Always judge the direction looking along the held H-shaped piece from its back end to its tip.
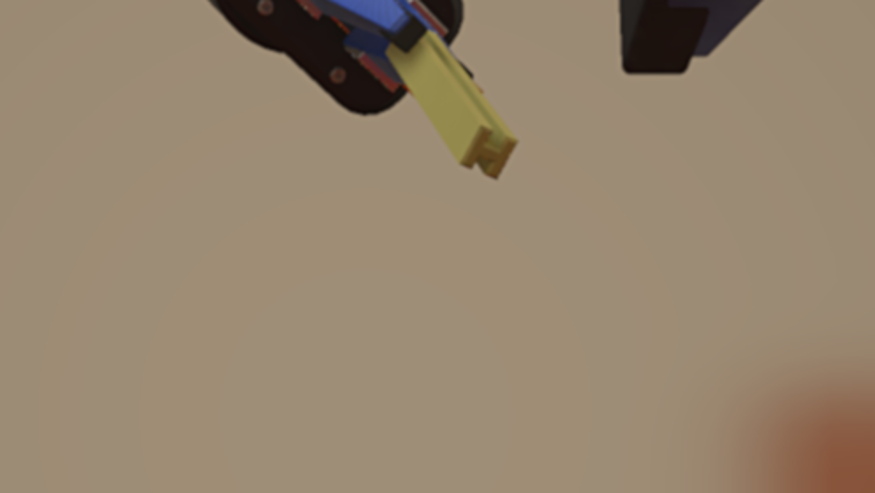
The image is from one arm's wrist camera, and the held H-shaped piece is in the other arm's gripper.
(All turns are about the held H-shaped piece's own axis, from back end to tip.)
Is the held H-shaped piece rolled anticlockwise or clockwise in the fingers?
clockwise
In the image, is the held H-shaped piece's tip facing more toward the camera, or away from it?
toward
